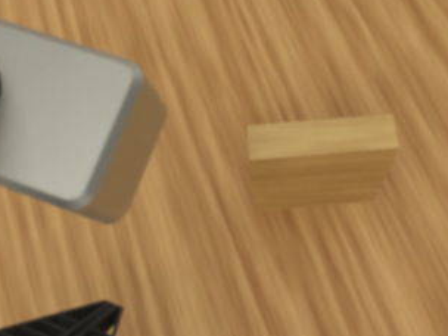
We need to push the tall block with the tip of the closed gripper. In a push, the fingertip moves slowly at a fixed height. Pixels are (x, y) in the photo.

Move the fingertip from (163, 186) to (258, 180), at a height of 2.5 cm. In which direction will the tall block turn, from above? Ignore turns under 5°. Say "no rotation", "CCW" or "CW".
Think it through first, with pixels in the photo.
In the photo, it goes mostly right.
The center of mass is at (317, 167). Projected to the push's height, it's at (315, 177).
The push's line passes through the center of mass.
Pushing right, through the center of mass, slides it with almost no turn.
Answer: no rotation
